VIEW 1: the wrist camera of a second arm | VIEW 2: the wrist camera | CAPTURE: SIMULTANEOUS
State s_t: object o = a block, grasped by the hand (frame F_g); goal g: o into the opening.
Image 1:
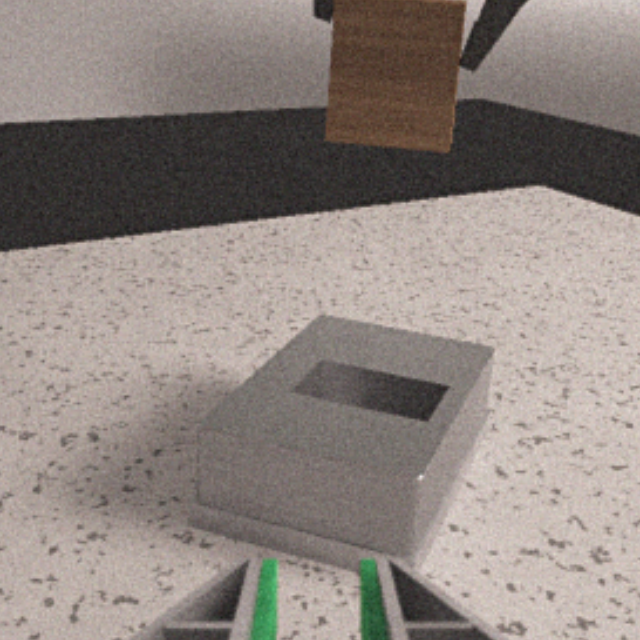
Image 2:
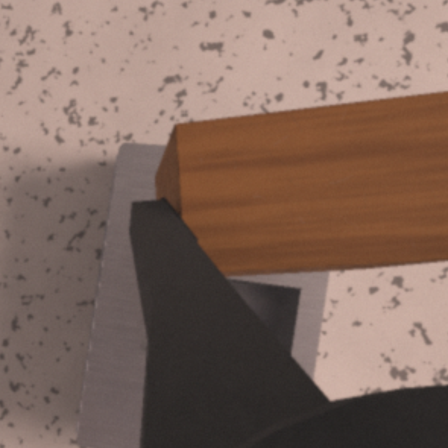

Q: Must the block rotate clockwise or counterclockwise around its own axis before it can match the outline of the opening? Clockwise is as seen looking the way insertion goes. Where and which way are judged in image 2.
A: clockwise
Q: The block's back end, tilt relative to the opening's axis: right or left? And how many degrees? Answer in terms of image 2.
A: 0°
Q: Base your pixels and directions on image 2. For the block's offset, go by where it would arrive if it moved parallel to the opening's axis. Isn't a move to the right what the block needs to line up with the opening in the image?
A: Yes
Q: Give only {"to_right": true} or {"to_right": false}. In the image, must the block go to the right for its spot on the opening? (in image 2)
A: {"to_right": true}
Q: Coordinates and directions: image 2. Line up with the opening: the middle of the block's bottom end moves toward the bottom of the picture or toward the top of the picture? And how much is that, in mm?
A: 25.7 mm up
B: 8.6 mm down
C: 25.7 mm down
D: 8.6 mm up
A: C
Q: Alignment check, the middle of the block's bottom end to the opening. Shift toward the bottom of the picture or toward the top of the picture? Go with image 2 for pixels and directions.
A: down
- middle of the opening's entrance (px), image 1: (371, 389)
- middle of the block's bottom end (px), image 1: (389, 140)
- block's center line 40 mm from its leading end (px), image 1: (401, 13)
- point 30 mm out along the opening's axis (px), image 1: (379, 305)
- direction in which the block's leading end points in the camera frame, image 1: [-0.06, 0.92, 0.39]
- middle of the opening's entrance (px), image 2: (217, 322)
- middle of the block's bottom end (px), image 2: (254, 221)
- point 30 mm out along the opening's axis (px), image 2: (235, 327)
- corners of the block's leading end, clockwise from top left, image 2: (154, 177), (355, 157), (364, 269), (161, 280)
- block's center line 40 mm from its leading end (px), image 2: (314, 190)
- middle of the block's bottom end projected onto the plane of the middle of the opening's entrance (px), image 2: (202, 247)
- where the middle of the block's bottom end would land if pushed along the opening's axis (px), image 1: (370, 358)
